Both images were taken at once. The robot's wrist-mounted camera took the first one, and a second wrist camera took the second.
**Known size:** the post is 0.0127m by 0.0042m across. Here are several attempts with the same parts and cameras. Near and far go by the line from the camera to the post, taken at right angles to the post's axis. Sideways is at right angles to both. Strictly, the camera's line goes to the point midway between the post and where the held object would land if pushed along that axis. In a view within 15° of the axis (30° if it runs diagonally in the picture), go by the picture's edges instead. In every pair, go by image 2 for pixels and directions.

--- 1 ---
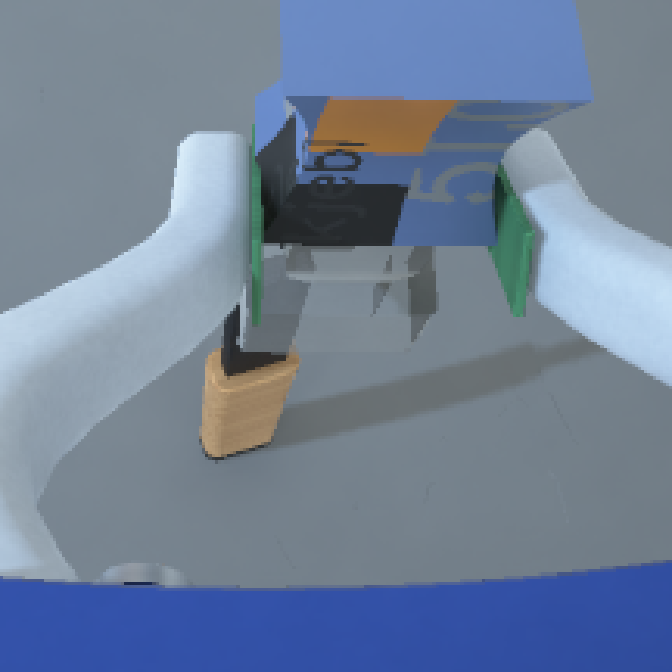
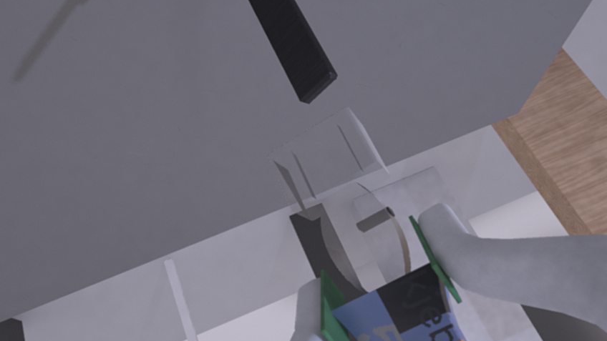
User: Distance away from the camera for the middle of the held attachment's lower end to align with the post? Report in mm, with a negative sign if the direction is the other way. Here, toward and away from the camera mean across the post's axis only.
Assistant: 11.4

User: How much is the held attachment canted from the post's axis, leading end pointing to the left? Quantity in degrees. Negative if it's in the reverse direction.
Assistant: 0

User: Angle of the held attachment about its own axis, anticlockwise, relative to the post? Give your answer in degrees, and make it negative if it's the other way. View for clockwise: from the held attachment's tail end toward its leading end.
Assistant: -19

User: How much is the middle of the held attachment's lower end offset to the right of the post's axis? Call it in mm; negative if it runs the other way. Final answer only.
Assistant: -6.9

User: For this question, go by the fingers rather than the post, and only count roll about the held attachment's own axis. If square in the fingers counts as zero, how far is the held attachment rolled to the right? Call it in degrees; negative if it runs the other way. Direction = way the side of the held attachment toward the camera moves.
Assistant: 0

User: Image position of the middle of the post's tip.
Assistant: [320, 91]

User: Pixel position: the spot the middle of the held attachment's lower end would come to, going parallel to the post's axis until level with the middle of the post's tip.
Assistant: [287, 82]

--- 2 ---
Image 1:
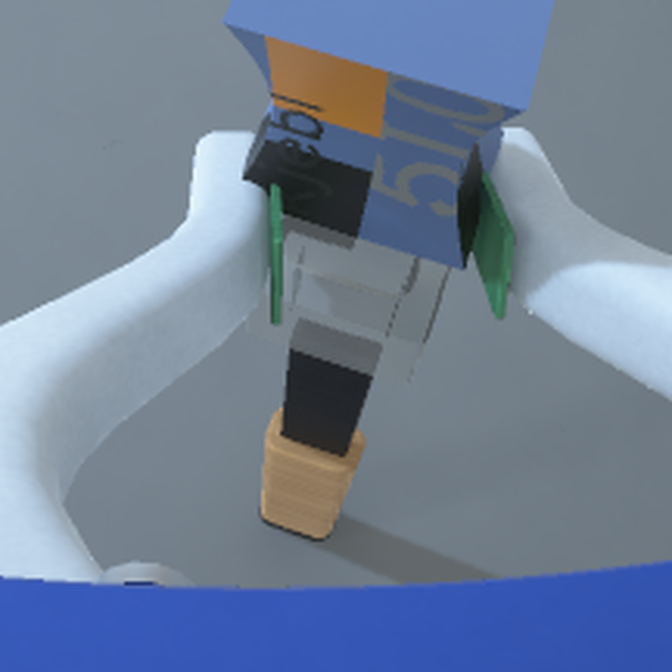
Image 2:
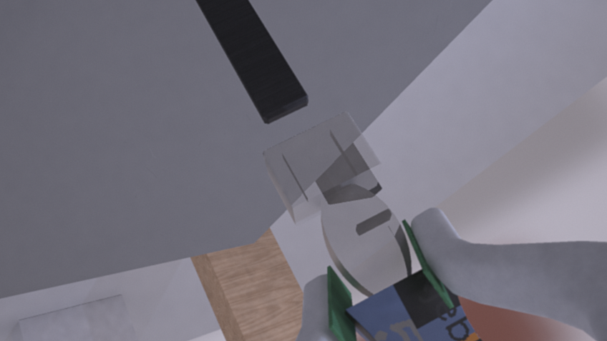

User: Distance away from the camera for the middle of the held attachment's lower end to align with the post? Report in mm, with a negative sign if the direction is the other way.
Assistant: -0.1

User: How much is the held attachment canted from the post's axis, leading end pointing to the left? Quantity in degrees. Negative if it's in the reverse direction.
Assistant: 0

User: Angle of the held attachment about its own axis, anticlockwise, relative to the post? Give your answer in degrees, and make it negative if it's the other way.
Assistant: 0

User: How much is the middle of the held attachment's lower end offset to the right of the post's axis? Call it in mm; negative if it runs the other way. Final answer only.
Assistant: 0.0

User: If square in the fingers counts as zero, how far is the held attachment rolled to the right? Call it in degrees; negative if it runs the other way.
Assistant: 21

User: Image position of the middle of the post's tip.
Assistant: [287, 112]

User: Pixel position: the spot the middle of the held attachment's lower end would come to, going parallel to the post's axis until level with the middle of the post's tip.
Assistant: [288, 112]

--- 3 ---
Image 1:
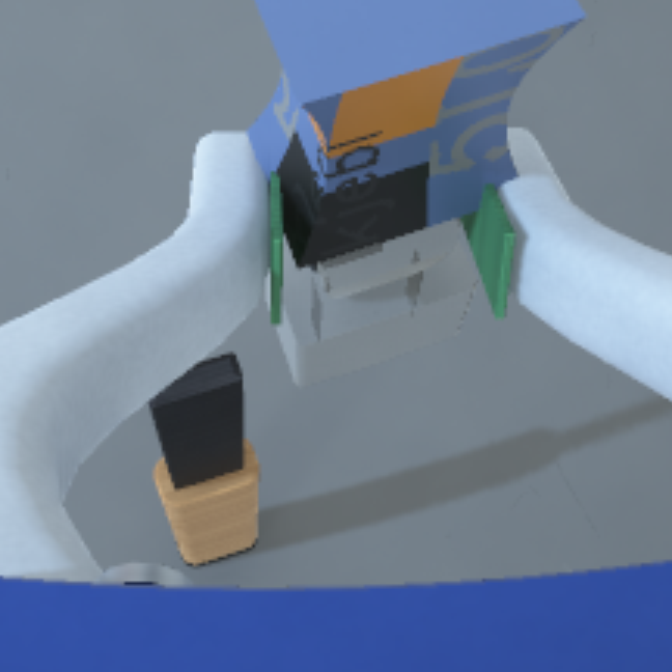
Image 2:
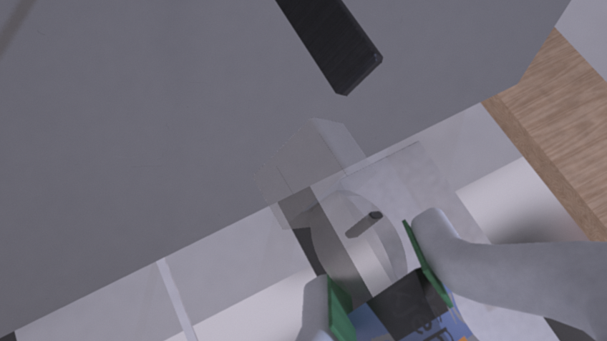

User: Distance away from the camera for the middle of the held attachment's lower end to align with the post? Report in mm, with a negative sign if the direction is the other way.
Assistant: -9.7

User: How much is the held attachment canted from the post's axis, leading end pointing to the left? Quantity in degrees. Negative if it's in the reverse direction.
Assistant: 2

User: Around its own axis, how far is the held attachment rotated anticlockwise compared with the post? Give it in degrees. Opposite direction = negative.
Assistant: -2

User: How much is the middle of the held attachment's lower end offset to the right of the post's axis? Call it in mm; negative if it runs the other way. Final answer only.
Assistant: -21.3

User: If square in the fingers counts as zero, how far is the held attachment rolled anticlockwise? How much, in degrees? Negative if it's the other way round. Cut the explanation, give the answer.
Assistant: 17

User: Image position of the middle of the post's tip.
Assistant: [361, 79]

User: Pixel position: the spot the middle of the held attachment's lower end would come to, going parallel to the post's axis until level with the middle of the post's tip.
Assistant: [294, 144]

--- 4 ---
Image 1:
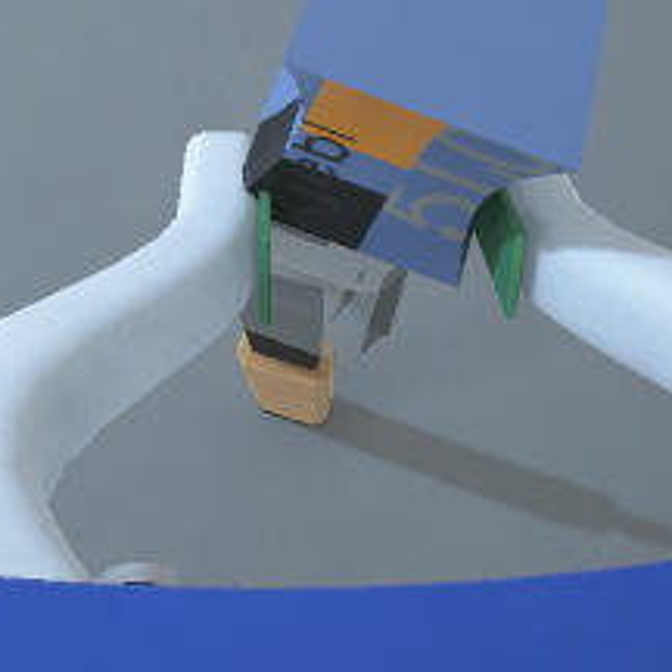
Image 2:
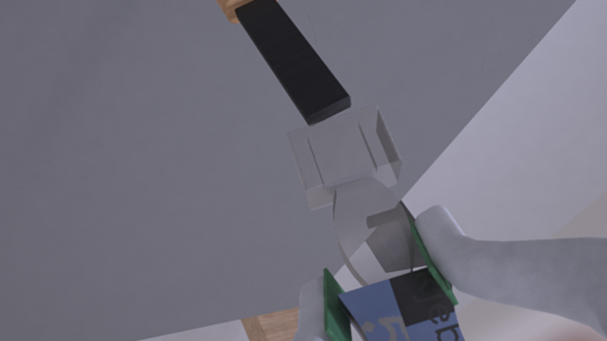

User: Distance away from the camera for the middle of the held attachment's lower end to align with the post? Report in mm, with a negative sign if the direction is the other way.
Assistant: 2.0

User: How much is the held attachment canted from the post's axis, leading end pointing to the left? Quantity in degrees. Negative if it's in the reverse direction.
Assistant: -12

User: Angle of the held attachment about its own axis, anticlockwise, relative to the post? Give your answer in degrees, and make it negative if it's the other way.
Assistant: -1

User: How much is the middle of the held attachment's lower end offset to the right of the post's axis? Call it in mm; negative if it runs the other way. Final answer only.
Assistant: -2.2

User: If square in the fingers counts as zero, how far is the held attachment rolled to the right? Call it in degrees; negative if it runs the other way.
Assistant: 19

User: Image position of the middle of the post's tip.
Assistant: [331, 113]

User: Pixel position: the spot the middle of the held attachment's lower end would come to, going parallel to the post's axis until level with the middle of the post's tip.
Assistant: [321, 115]

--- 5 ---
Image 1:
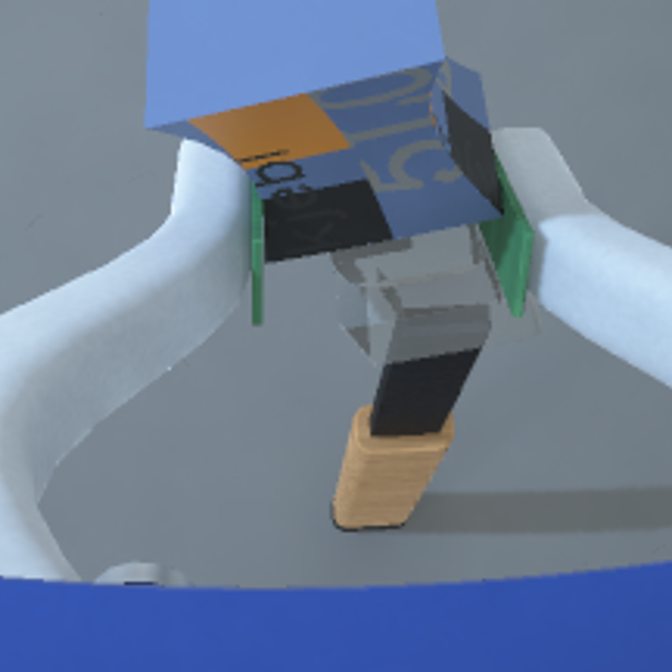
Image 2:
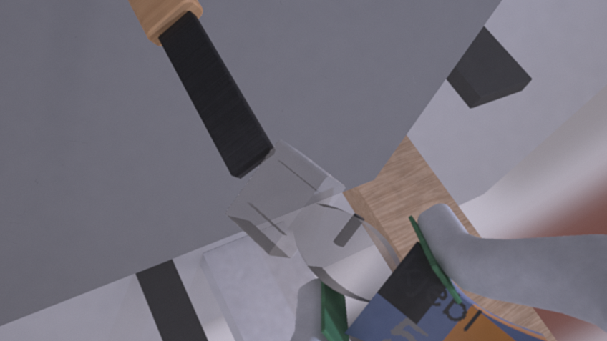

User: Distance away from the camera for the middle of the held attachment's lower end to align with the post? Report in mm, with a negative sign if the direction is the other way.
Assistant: 0.0

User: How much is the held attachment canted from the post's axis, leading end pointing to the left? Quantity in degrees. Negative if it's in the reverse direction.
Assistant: 18

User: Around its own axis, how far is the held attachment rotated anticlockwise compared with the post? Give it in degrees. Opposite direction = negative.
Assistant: 0

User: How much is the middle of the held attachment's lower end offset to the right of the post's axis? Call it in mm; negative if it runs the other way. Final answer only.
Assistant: 0.0

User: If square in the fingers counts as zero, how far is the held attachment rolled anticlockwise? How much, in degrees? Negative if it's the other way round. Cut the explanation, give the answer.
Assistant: 2

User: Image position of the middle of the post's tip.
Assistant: [255, 165]

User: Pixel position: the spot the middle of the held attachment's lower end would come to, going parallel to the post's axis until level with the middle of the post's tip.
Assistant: [255, 165]

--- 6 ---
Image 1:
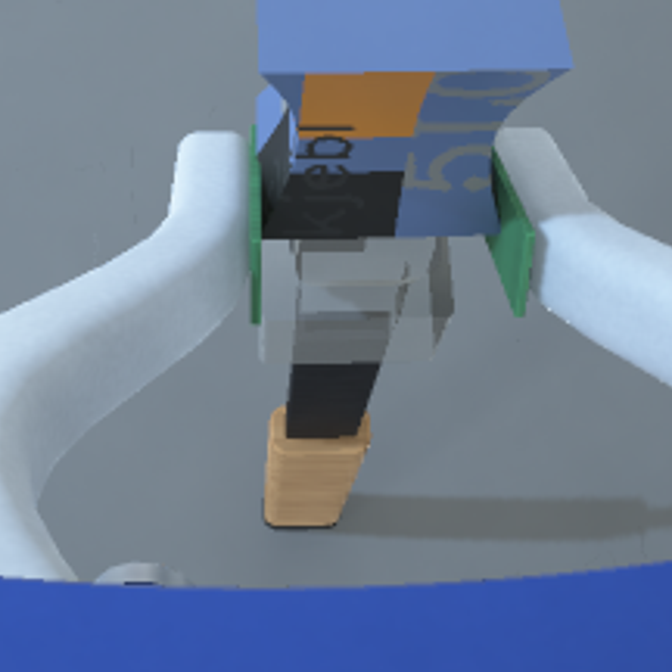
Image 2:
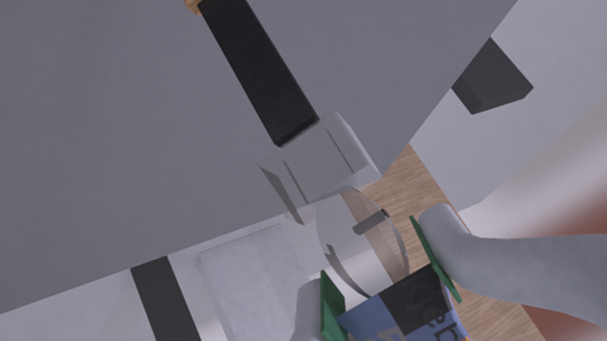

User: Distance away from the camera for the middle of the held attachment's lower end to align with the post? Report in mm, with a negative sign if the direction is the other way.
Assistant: 0.0

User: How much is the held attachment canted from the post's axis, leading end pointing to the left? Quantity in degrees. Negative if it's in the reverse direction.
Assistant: 0

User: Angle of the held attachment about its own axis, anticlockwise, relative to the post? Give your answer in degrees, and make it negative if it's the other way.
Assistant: 0

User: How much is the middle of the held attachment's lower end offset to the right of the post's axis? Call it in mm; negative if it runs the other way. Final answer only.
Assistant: 0.0

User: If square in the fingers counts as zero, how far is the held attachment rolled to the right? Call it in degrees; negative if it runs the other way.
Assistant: 0

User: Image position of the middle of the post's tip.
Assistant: [298, 134]

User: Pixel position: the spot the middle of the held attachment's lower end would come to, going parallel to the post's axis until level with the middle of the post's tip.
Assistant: [298, 134]
